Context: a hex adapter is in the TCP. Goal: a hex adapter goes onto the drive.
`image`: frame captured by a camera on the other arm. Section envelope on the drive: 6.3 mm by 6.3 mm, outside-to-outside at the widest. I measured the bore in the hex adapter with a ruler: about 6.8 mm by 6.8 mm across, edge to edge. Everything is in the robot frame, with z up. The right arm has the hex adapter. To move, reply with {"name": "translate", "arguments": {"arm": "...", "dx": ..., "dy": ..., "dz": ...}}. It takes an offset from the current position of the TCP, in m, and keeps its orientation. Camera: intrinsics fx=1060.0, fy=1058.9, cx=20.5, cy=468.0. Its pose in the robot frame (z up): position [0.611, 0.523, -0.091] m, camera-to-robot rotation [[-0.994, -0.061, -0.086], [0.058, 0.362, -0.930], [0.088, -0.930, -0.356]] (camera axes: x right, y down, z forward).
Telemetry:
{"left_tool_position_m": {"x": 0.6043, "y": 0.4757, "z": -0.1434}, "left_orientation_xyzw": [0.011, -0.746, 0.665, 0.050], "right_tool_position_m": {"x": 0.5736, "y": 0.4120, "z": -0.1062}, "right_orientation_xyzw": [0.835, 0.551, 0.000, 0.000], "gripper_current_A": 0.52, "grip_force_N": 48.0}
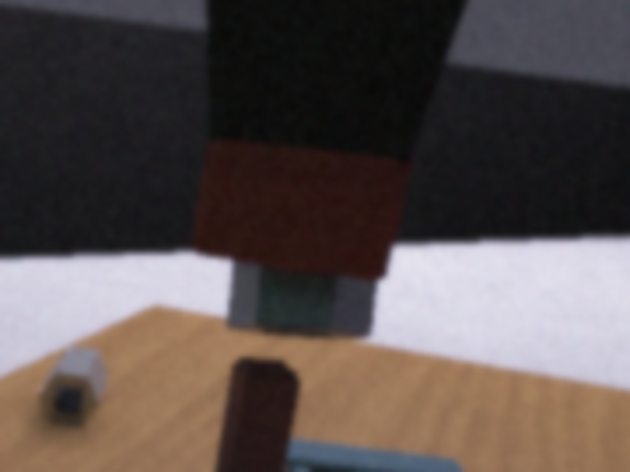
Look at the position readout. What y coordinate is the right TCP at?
0.4120
